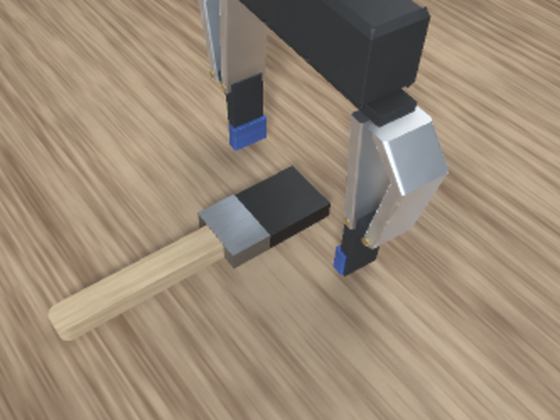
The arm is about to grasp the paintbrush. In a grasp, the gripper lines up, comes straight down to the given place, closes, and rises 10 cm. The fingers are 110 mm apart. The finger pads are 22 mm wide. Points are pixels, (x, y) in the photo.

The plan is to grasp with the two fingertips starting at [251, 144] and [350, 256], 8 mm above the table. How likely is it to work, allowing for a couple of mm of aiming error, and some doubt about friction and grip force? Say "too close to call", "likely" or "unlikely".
likely
